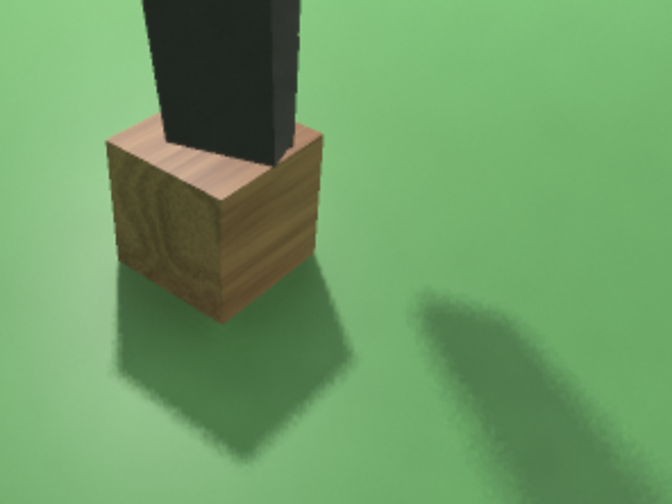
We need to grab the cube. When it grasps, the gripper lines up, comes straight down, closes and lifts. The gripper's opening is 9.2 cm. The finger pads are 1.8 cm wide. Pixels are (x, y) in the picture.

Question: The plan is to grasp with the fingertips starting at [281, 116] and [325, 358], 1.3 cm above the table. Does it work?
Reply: No
